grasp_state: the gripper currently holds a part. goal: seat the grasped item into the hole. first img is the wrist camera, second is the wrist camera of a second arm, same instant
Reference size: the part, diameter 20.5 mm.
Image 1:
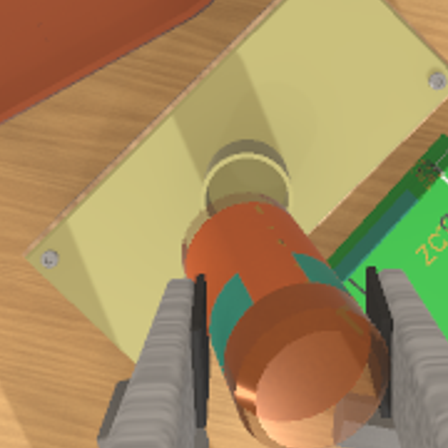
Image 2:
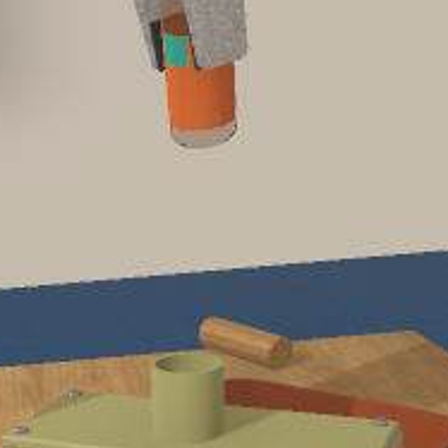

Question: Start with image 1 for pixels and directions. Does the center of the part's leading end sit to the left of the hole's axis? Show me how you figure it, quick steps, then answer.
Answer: Leading end at (238, 243), hole at (247, 199)
Gap along the axis ≈ 72.2 mm
Pushed straight in, it lands at (241, 168)
Its miss has a component of 5.7 px left
Scale that way ≈ 3.86 px/mm
Offset = 5.7 / 3.86 = 1.5 mm
So: Yes

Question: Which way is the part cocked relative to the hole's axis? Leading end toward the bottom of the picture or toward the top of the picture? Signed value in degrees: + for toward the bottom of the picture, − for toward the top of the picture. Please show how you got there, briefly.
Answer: Leading end at (238, 243)
30 mm back along its center line: (288, 334)
If it were straight, that would be at (235, 303)
The difference has a component of 35.4 px toward the bottom of the picture
At about 7.1 px/mm, that's 35.4 / 7.1 = 5.0 mm
Its tail end leans asin(5.0 / 30) = 10° that way, so its leading end points toward the top of the picture
So: -10

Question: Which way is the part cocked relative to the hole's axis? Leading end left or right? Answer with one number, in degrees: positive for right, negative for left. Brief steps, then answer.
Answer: Leading end at (238, 243)
30 mm back along its center line: (288, 334)
If it were straight, that would be at (235, 303)
The difference has a component of 53.1 px right
At about 7.26 px/mm, that's 53.1 / 7.26 = 7.3 mm
Its tail end leans asin(7.3 / 30) = 14° that way, so its leading end points left
So: -14

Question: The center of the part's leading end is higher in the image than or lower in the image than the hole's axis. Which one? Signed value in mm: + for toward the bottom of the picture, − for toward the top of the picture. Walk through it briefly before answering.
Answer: Leading end at (238, 243), hole at (247, 199)
Gap along the axis ≈ 72.2 mm
Pushed straight in, it lands at (241, 168)
Its miss has a component of 31.0 px toward the top of the picture
Scale that way ≈ 3.81 px/mm
Offset = 31.0 / 3.81 = 8.1 mm
So: -8.1

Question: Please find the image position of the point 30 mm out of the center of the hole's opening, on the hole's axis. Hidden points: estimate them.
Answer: (246, 228)

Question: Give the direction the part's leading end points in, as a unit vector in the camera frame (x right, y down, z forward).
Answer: [-0.27, -0.23, 0.93]

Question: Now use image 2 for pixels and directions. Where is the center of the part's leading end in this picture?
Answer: (203, 138)

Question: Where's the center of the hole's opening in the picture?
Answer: (187, 363)

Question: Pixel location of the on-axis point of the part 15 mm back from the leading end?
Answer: (200, 90)

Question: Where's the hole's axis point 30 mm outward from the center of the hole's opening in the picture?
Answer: (185, 274)

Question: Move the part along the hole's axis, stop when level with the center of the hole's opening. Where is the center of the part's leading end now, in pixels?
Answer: (207, 358)

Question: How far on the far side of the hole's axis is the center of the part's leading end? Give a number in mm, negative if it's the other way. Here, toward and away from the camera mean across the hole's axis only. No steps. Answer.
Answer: 4.8

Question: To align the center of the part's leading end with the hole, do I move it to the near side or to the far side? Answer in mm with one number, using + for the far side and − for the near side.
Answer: -4.8

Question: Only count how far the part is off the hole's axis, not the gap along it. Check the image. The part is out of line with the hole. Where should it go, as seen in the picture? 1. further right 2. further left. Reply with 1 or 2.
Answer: 2

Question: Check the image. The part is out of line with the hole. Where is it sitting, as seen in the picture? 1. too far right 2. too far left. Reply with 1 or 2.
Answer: 1
